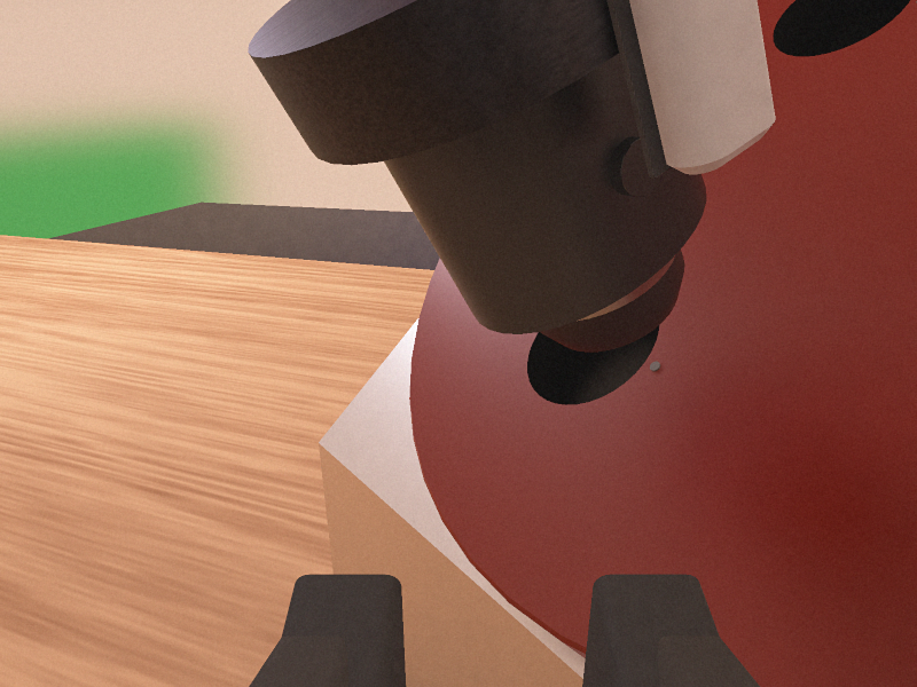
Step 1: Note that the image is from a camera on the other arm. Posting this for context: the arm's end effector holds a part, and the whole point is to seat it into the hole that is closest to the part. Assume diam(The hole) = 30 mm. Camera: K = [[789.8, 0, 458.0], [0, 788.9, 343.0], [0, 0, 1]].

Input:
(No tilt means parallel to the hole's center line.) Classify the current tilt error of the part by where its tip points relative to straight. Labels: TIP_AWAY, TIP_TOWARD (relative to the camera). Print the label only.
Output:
TIP_TOWARD
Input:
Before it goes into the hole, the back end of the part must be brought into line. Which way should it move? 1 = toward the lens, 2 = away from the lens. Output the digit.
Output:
1
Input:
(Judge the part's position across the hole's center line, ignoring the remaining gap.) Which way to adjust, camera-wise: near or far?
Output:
Far.
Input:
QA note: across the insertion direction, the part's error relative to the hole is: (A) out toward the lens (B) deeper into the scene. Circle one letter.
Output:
A
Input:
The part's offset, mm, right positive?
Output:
7.4 mm
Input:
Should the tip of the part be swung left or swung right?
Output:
It should be swung right.
